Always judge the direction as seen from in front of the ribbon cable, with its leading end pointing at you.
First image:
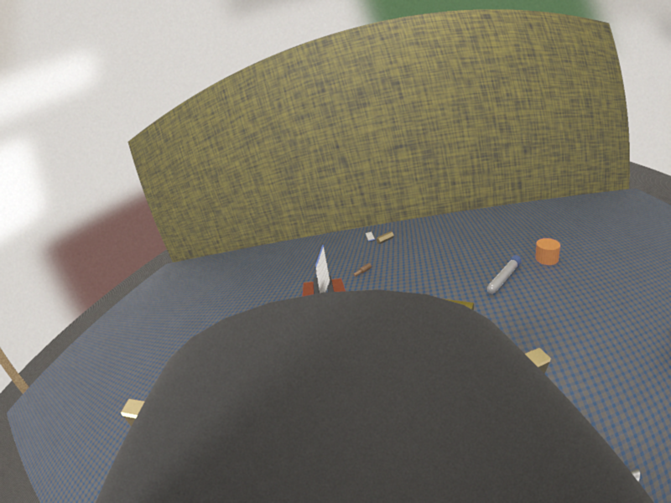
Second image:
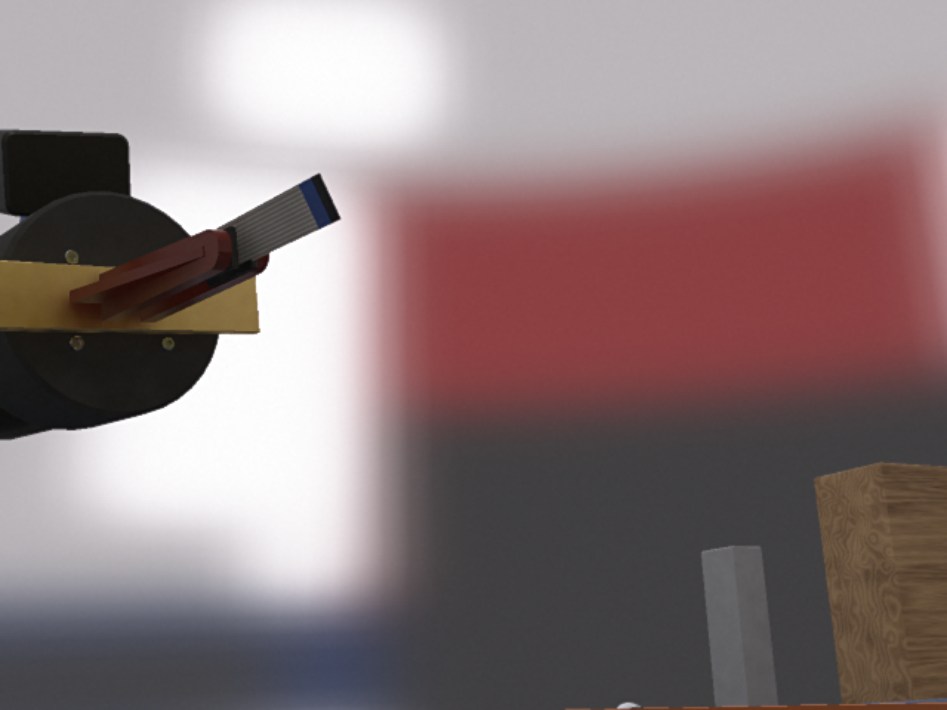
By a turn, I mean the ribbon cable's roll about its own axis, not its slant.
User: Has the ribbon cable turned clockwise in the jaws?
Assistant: No

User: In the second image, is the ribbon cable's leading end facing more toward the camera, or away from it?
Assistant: Toward
